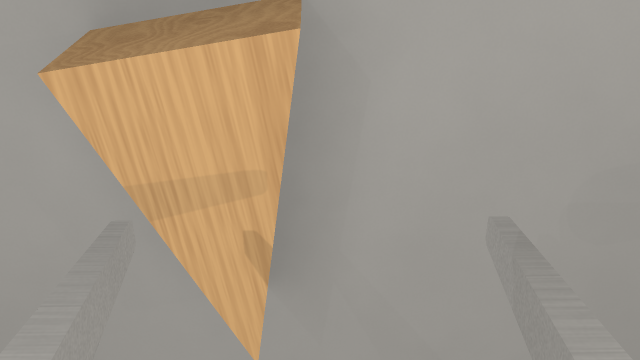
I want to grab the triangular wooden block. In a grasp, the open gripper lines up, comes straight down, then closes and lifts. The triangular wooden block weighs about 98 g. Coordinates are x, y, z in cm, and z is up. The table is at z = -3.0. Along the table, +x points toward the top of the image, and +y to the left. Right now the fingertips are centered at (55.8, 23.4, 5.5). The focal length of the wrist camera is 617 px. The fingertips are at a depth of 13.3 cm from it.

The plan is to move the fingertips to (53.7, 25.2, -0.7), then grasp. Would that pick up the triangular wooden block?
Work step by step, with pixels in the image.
Open fingertips: (134, 180) and (372, 178)
Their height above the table: 2.3 cm
Way in: clear.
The fingers overlap it by 2.1 cm from their tips.
Width at the pads: 3.9 cm
Once gripped, the pads press on it about 20° from head-on.
Weight: about 98 g
Center of mass: (213, 143), 1.2 cm horizontally from the middle of where it's gripped
The pads can hold that.
Answer: Yes.

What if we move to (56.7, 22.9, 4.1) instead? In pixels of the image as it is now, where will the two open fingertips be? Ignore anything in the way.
(166, 162) and (497, 159)

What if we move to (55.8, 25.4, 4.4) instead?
(60, 205) and (389, 201)
